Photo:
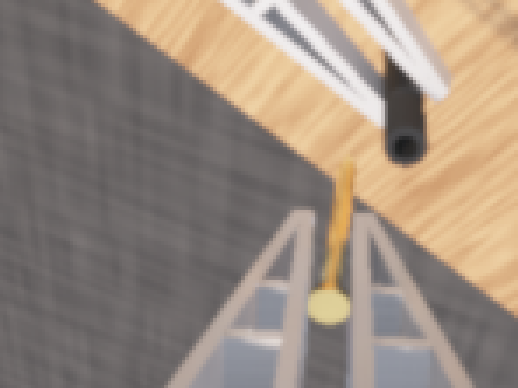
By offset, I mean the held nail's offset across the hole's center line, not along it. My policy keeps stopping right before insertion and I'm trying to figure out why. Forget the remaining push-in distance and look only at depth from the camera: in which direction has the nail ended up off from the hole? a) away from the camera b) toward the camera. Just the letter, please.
b

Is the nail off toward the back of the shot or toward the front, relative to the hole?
Toward the front

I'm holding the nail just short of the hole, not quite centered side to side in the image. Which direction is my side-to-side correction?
Rightward.

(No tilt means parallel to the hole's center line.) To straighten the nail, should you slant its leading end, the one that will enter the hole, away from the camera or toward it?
away

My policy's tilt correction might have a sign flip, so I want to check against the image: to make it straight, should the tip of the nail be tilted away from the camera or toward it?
The tip should be tilted away from the camera.

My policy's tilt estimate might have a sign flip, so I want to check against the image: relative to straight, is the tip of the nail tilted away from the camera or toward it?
The tip is tilted toward the camera.

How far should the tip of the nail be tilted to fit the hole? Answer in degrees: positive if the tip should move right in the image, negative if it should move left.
-4°

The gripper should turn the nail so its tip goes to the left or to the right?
So the tip goes to the left.

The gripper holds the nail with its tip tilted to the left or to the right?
The tip is tilted to the right.
